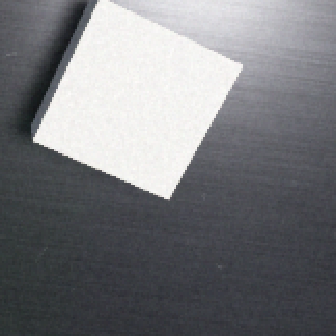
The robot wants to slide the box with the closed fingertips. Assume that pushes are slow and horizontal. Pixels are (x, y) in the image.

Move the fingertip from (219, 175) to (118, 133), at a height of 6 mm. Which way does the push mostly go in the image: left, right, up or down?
left

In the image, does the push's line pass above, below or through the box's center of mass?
Below it

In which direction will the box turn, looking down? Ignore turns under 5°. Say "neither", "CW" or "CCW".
CW
